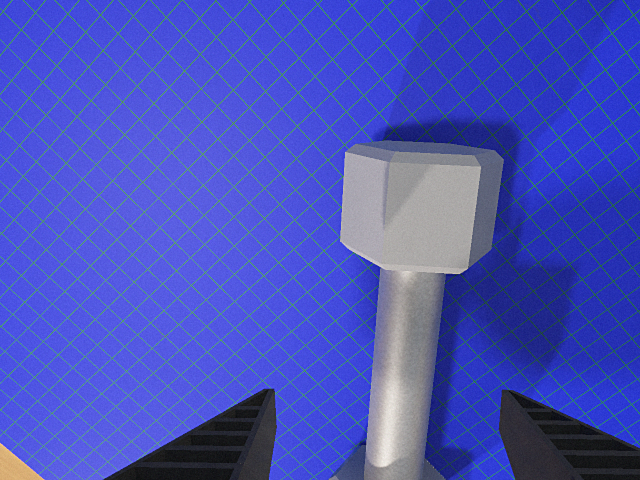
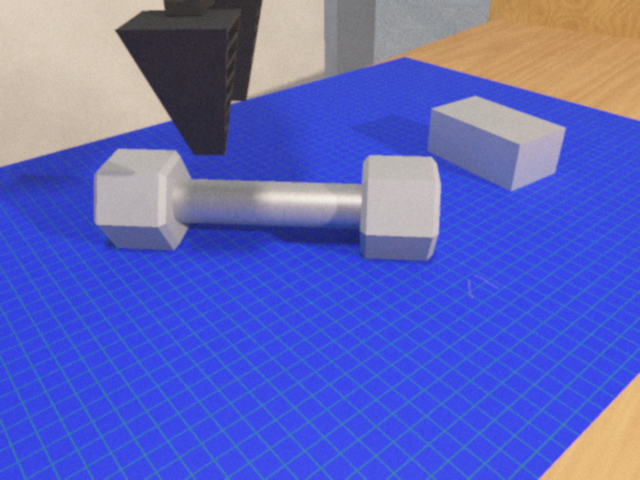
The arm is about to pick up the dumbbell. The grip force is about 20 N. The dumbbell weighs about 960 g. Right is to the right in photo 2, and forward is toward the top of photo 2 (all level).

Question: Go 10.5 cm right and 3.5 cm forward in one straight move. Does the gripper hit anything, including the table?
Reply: No
